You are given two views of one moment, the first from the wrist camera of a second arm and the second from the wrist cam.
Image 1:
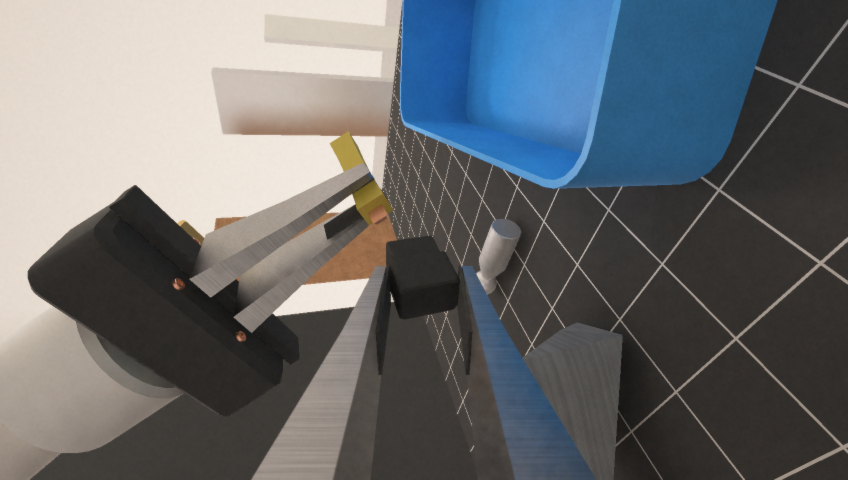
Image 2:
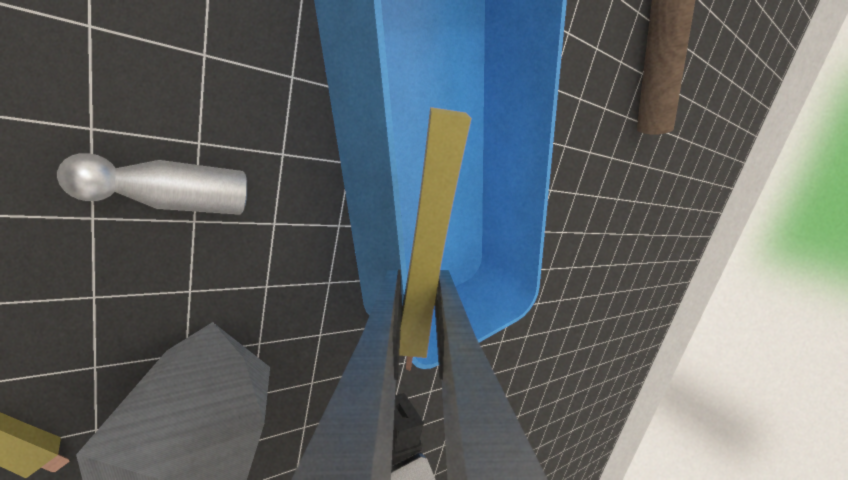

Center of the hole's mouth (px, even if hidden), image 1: (409, 250)
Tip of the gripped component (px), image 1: (381, 220)
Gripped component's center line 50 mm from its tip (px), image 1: (355, 168)
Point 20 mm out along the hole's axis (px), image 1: (394, 217)
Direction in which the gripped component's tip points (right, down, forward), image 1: [0.34, 0.56, -0.76]
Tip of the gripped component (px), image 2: (408, 364)
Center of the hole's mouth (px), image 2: (401, 411)
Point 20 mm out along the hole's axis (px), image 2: (411, 366)
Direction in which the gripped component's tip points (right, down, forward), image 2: [-0.15, 0.91, 0.39]
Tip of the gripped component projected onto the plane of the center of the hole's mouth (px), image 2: (395, 422)
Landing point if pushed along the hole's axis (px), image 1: (397, 262)
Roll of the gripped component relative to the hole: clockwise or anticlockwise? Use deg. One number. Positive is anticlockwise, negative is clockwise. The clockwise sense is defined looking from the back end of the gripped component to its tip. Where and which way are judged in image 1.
-29
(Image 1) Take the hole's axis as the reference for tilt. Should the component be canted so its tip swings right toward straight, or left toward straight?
Left
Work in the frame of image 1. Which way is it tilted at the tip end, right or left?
right
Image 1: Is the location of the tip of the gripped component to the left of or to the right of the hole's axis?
Left
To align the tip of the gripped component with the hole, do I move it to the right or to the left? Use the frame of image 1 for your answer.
Right
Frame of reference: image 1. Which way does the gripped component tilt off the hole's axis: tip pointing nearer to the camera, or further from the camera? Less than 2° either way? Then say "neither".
Nearer
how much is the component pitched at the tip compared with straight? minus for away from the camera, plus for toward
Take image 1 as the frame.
+4°
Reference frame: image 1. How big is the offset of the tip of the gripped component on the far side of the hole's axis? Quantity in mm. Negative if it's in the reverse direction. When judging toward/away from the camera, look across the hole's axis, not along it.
3.2
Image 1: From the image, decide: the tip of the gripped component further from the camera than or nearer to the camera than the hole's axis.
Further
